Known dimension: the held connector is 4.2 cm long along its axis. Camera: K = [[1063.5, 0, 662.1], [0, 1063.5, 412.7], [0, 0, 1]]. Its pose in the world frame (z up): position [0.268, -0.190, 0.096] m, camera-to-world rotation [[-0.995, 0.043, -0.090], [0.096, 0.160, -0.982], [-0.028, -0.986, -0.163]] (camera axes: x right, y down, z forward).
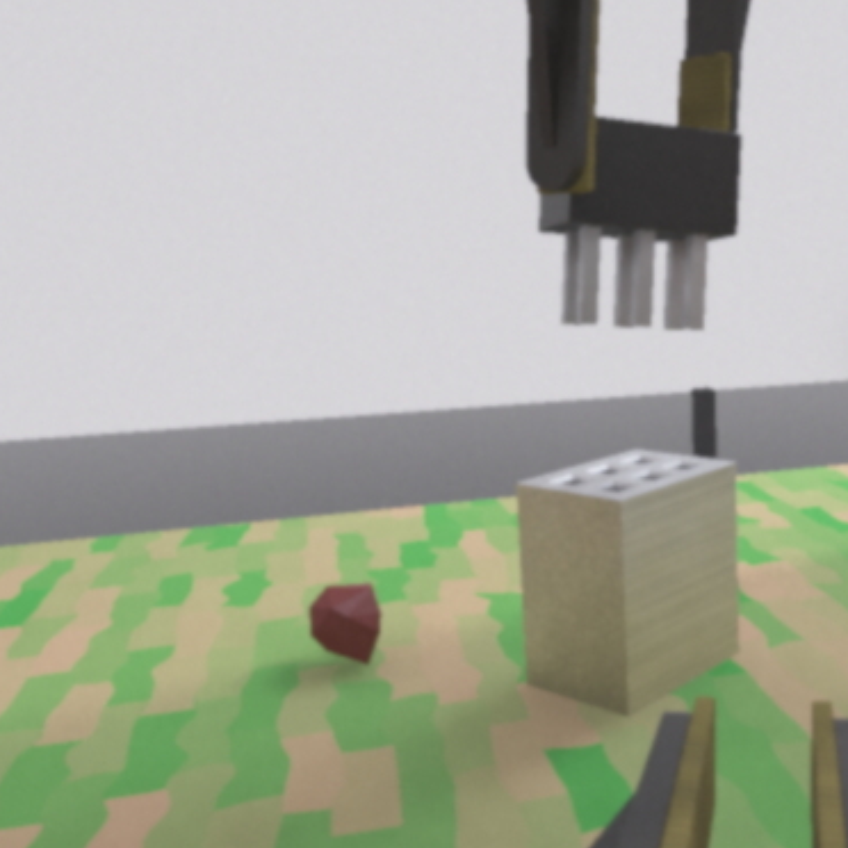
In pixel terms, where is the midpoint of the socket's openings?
(629, 472)
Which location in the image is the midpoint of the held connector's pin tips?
(631, 327)
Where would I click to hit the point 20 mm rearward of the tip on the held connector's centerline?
(635, 234)
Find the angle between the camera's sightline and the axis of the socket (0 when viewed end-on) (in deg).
77
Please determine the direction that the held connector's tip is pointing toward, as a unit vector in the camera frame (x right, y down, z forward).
[-0.04, 1.00, 0.06]
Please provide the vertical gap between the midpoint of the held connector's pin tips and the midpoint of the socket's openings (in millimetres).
32
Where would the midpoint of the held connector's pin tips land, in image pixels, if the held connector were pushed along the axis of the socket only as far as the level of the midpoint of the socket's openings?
(636, 469)
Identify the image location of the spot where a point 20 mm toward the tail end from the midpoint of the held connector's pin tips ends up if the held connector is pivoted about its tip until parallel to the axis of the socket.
(628, 234)
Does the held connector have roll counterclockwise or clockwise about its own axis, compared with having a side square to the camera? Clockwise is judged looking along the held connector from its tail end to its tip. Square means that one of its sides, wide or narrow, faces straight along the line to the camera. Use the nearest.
Counterclockwise
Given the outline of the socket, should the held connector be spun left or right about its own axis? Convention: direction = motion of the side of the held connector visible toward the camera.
Right
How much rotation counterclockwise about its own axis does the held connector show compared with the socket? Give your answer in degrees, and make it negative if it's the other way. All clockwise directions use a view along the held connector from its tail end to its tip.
-32
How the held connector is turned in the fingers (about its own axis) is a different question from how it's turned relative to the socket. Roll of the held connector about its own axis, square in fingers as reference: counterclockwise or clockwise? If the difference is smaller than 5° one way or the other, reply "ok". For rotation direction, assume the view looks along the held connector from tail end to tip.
Clockwise
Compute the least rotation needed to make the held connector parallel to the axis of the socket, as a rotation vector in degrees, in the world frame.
[-6, 5, 0]
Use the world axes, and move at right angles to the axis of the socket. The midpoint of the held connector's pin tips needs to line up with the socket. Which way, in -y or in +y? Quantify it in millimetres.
Can't tell exactly from this view: probably between 3 mm -y and 6 mm +y. I'd look again from closer, or from another side.
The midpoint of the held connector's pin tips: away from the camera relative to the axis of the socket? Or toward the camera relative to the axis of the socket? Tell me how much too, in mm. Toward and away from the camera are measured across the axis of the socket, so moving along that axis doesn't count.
Unclear from this view: probably between 0 mm and 10 mm away. I'd look again from closer, or from another side.
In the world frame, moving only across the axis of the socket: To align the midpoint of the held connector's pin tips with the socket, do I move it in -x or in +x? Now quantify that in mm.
2 mm +x
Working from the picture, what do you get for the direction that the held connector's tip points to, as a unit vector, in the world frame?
[0.08, 0.10, -0.99]
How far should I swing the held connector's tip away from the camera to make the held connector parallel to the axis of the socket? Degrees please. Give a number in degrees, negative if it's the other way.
6
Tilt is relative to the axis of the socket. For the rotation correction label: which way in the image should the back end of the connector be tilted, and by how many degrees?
Left, 4°
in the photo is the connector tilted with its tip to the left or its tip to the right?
left
